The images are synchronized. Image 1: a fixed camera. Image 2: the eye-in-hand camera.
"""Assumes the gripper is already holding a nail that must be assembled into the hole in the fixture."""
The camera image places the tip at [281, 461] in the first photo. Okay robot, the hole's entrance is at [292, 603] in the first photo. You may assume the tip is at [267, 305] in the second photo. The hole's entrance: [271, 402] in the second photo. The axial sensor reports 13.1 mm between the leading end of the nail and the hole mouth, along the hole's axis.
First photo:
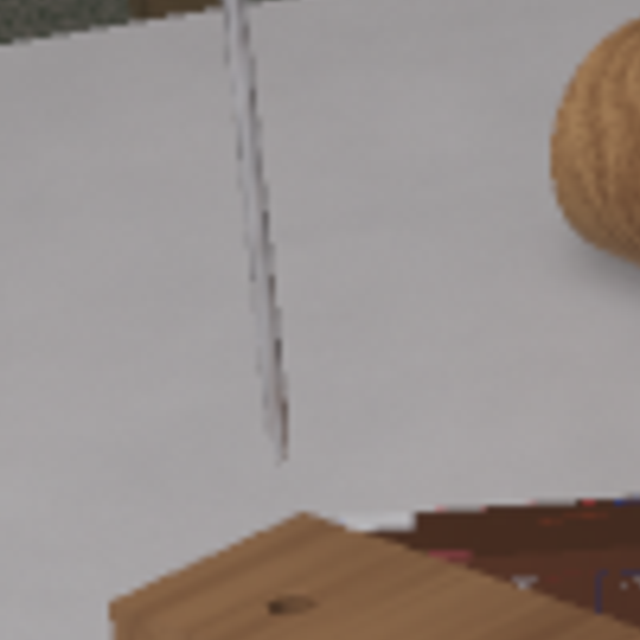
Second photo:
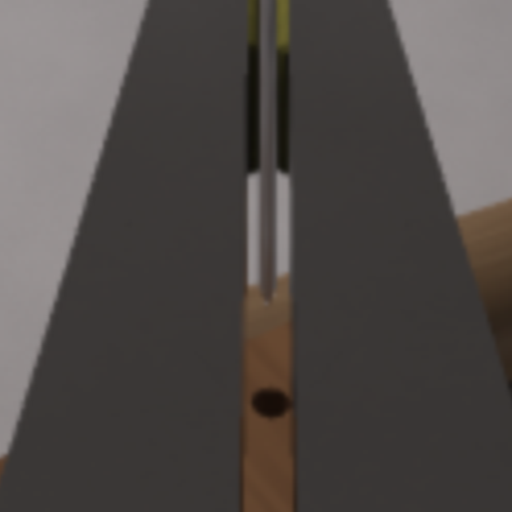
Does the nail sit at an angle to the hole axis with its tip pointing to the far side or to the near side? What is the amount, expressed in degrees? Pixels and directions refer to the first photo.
0 degrees
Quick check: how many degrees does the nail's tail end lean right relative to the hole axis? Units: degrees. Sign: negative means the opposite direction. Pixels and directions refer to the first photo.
0
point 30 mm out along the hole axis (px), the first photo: [258, 270]
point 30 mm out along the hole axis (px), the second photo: [271, 168]
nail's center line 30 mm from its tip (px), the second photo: [268, 58]
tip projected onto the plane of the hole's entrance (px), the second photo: [267, 404]
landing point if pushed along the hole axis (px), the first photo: [295, 605]
